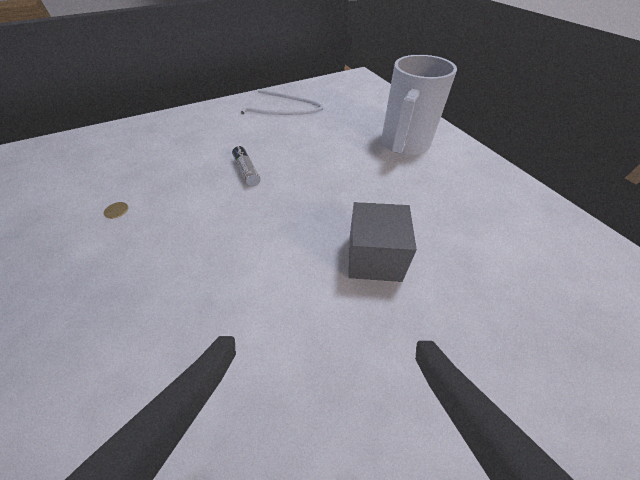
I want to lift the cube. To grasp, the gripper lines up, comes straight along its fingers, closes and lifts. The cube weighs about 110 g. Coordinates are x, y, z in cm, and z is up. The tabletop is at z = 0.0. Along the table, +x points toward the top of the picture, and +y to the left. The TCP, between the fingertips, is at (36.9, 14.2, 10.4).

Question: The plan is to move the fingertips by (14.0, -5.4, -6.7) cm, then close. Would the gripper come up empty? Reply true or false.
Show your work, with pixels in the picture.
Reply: Open fingertips: (339, 216) and (422, 217)
Their height above the table: 3.7 cm
Way in: clear.
The fingers overlap it by 2.6 cm from their tips.
Width at the pads: 5.1 cm
Once gripped, the pads press on it head-on.
Weight: about 110 g
Center of mass: (378, 242)
The pads can hold that.
Answer: false
